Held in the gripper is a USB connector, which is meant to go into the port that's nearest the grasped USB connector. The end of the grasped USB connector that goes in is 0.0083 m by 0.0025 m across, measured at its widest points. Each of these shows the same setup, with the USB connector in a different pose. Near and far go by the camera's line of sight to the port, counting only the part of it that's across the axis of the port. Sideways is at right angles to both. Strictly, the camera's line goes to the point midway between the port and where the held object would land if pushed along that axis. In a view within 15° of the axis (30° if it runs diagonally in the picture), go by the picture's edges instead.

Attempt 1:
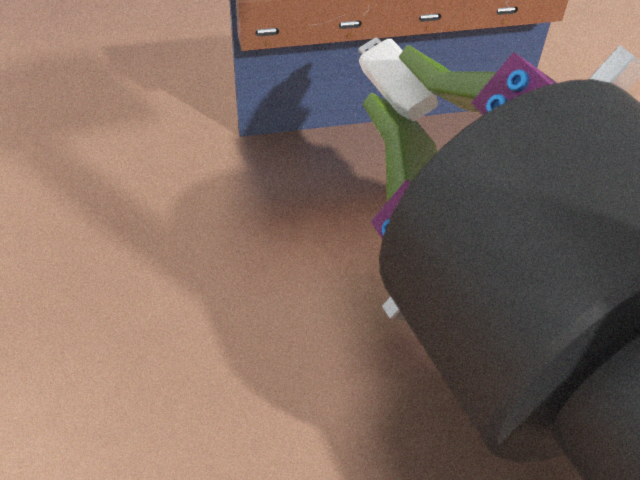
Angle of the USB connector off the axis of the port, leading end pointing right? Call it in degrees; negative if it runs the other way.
-11
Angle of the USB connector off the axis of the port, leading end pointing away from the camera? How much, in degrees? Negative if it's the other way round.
-5
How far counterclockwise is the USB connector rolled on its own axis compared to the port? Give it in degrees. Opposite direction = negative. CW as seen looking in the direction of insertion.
23
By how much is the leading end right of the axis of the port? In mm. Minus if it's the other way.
2.7
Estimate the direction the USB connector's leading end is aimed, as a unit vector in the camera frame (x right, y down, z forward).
[-0.40, -0.68, 0.62]
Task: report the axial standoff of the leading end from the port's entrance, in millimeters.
15.5 mm

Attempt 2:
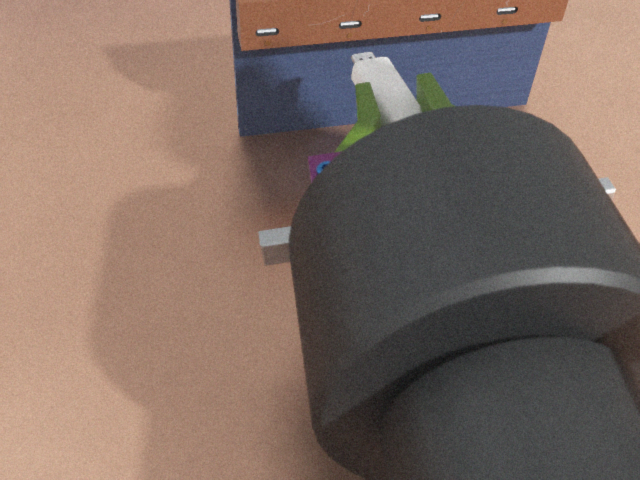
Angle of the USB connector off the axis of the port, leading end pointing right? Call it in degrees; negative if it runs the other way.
-6
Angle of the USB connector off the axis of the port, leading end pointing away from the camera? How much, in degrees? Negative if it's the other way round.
-9
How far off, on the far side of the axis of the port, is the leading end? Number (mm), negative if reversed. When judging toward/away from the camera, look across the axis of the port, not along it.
1.7
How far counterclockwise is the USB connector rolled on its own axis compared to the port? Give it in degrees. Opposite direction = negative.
-3
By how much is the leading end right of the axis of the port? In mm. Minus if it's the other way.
-0.8
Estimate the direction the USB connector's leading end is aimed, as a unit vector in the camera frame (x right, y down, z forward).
[-0.36, -0.75, 0.55]
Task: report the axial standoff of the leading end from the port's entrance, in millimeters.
17.2 mm

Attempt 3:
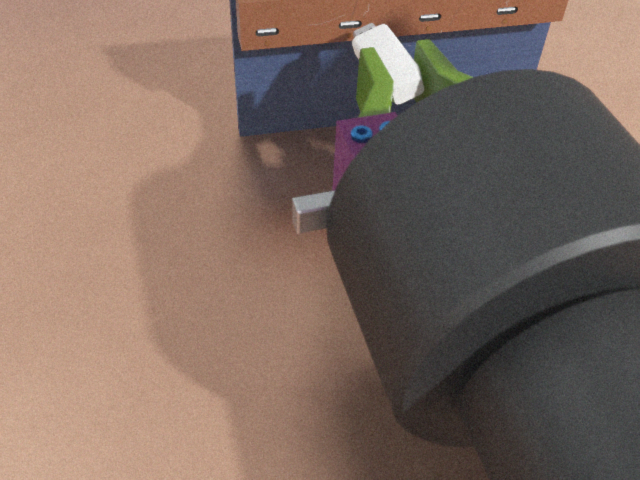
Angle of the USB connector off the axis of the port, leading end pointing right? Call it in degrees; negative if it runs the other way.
-7
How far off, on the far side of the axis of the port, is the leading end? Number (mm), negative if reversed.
-1.9
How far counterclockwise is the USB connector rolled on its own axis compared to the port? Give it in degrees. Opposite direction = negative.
18
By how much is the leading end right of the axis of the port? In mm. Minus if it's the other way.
3.5
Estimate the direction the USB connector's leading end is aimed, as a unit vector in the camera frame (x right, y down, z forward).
[-0.33, -0.70, 0.64]
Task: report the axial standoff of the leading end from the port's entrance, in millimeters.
8.9 mm

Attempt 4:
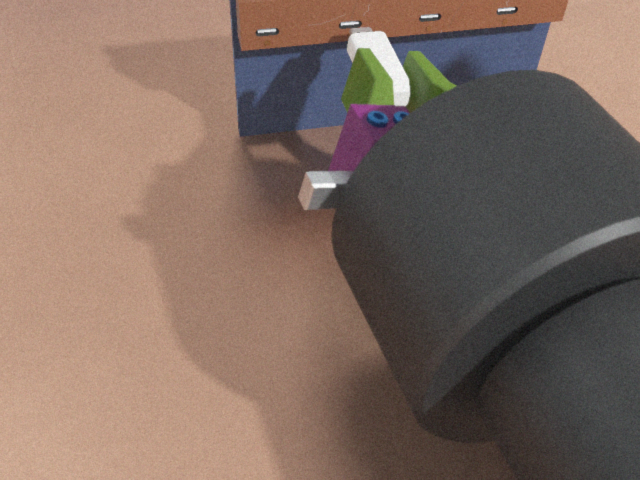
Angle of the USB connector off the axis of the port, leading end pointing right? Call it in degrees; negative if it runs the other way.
-1
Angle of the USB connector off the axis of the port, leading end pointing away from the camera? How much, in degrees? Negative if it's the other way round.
-4
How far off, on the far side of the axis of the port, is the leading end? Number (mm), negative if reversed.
-0.5
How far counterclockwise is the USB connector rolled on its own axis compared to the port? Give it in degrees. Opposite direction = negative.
-3
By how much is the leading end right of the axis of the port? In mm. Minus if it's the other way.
2.3
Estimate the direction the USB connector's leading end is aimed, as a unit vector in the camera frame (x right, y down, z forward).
[-0.24, -0.76, 0.61]
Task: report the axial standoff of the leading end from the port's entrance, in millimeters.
6.6 mm

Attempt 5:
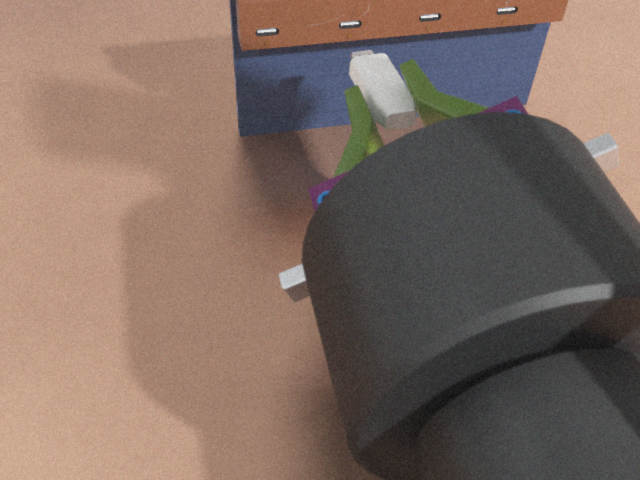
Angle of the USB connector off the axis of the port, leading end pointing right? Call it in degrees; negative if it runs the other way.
-4
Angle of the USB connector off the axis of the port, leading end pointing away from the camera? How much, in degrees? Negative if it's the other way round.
-2
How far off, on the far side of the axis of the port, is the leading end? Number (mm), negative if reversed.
1.8
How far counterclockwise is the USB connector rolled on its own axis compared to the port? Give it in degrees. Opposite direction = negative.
-1
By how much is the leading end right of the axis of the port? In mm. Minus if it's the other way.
-0.7
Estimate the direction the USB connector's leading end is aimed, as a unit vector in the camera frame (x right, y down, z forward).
[-0.28, -0.71, 0.65]
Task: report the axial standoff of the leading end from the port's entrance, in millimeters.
16.1 mm
